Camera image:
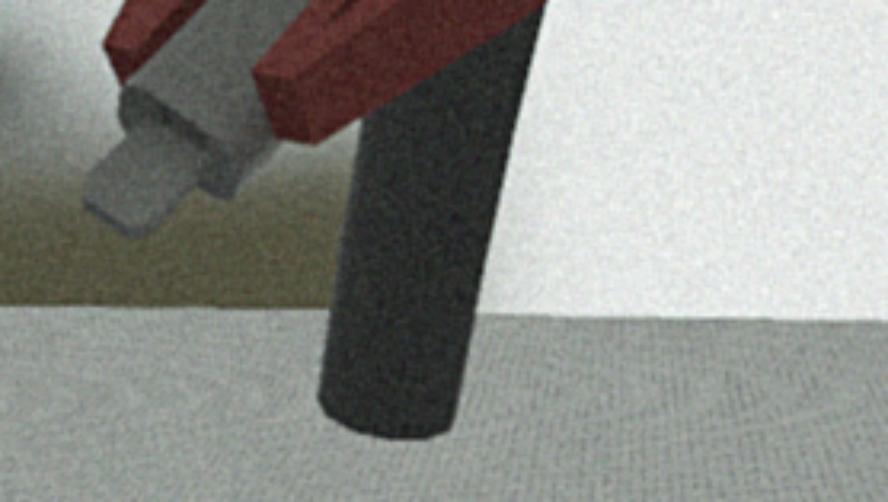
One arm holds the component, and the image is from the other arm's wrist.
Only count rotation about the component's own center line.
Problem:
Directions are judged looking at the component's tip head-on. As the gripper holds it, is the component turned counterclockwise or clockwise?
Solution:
clockwise

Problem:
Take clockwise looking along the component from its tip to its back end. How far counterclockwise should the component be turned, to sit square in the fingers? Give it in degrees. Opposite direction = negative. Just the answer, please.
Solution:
+32
